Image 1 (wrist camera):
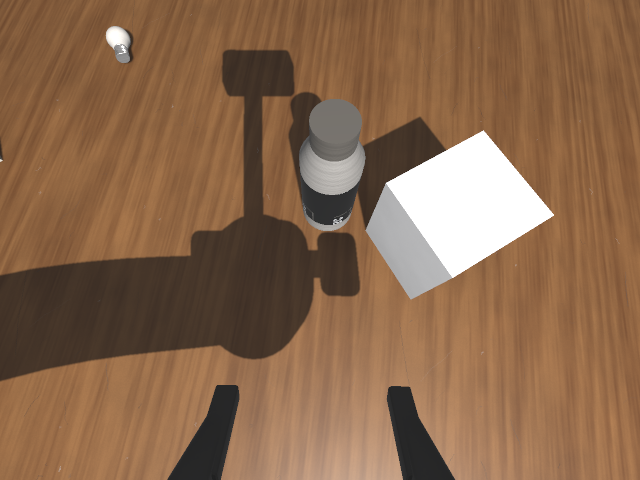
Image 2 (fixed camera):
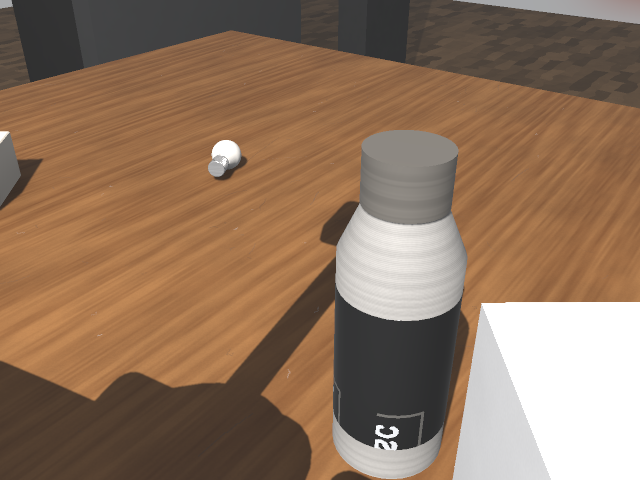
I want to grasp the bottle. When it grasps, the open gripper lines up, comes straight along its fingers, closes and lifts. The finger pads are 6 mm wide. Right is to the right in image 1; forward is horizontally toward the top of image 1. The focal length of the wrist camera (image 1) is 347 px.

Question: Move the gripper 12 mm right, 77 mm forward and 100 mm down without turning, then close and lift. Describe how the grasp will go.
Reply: The fingers miss it, and close on air.

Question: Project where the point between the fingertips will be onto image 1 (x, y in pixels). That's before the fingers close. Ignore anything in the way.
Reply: (329, 264)

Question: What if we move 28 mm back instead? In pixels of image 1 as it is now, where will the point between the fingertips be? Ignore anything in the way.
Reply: (313, 471)

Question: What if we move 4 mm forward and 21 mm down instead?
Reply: (313, 376)

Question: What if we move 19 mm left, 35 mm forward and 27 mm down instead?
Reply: (276, 311)
